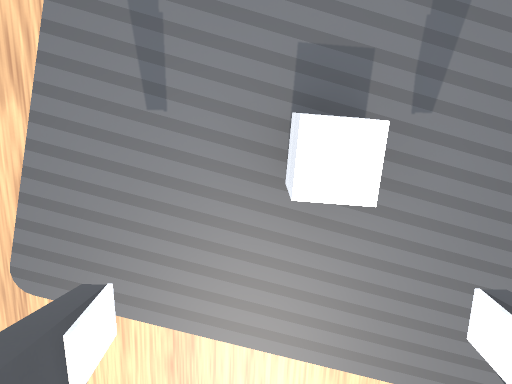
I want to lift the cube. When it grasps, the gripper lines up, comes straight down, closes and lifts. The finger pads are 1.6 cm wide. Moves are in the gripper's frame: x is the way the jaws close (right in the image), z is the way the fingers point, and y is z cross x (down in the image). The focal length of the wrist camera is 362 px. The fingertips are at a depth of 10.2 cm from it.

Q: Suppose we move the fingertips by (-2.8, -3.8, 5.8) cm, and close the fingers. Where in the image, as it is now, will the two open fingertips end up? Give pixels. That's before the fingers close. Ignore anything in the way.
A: (96, 150) and (336, 153)

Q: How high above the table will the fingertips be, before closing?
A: 1.1 cm

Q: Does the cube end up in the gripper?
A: No

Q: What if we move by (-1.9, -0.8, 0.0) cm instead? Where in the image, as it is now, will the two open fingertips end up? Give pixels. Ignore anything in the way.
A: (45, 283) and (405, 287)

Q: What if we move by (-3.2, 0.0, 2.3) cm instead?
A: (47, 271) and (338, 275)
